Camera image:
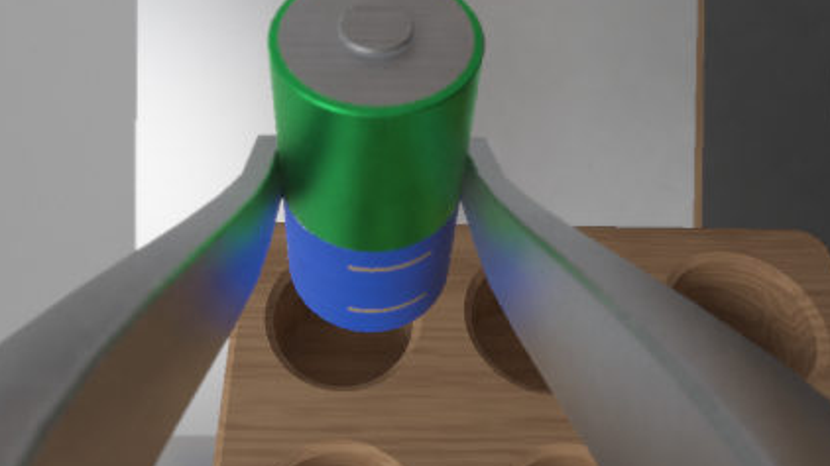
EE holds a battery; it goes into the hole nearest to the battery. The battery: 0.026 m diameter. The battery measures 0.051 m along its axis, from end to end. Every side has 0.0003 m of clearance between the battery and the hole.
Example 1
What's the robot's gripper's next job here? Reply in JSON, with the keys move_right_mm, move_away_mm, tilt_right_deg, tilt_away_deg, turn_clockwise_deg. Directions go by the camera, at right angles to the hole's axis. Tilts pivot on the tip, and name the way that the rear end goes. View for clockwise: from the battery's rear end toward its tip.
{"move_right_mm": -4.4, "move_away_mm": 3.8, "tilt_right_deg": 0, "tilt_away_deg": 0, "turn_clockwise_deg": 0}
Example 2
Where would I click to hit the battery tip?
[368, 258]
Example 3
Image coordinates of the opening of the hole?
[343, 313]
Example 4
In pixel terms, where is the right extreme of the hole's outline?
[413, 314]
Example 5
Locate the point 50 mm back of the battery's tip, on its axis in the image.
[375, 33]
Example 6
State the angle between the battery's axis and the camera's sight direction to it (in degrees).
31 degrees
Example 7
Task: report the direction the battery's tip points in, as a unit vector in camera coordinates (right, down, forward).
[0.00, 0.71, 0.70]
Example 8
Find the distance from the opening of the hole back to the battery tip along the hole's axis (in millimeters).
25.7 mm
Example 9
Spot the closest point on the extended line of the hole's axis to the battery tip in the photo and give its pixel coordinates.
[342, 237]
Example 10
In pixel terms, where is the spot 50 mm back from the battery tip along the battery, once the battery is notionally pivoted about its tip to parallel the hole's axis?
[375, 33]
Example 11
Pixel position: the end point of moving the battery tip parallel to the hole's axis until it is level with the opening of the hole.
[366, 332]
